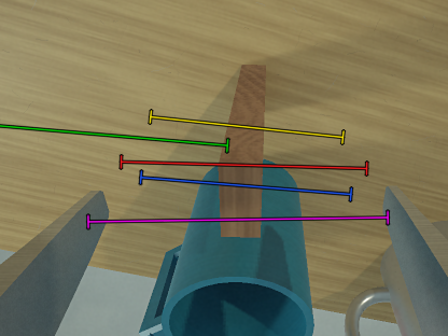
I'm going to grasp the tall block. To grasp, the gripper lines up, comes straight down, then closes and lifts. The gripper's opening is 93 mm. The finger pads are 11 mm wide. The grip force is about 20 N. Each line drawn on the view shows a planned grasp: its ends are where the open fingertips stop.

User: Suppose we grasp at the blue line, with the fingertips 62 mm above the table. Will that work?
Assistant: Yes.
